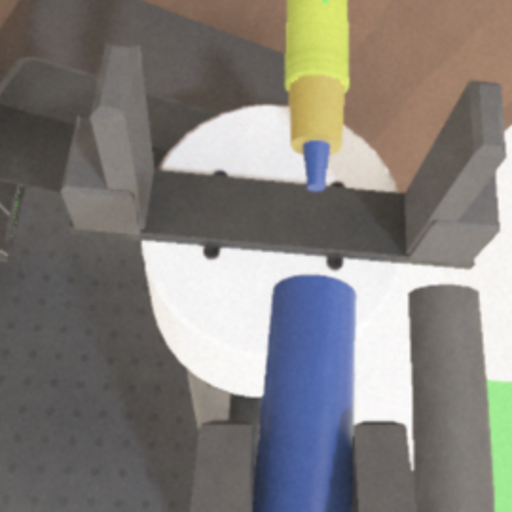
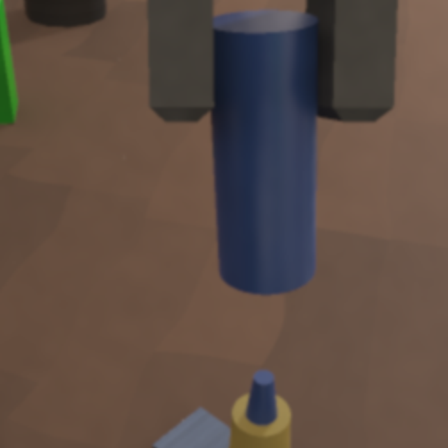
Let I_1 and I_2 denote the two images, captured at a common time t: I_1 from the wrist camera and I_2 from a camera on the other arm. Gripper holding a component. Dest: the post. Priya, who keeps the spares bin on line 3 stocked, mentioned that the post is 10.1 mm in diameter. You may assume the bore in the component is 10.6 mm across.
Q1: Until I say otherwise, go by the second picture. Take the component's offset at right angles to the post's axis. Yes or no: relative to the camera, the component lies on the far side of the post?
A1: Yes

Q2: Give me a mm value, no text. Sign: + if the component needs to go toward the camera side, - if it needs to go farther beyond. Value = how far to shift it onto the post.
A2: 2

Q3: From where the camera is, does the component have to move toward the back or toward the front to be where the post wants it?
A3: front

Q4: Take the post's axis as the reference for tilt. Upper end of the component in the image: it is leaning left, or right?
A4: left

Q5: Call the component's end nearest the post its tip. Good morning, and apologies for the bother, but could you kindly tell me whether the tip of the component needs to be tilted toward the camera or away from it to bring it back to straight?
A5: Away
